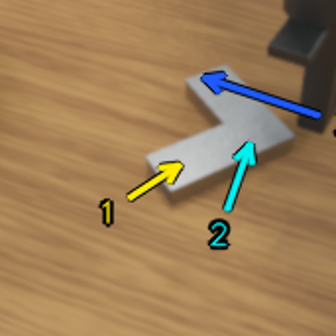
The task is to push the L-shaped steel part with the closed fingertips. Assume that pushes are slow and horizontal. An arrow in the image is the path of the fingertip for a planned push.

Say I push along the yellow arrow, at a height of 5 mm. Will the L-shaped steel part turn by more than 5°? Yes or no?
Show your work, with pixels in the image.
The push goes from [130, 197] to [178, 165].
In the image, it goes mostly right.
The center of mass is at [222, 133].
The push's line passes through the center of mass.
Pushing right, through the center of mass, slides it with almost no turn.
Answer: No
